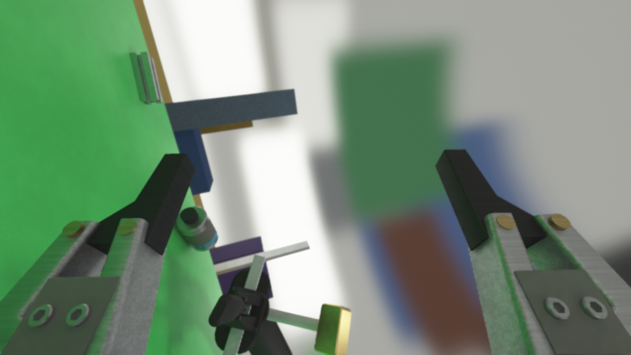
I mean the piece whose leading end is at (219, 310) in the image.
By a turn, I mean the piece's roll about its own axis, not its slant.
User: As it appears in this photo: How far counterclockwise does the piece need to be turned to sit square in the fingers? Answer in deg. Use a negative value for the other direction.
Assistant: 10
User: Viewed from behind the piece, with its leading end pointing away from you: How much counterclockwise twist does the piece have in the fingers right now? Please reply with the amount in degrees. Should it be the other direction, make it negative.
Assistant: 10
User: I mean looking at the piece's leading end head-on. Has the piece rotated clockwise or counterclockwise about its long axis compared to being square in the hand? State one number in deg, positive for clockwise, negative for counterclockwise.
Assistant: 10
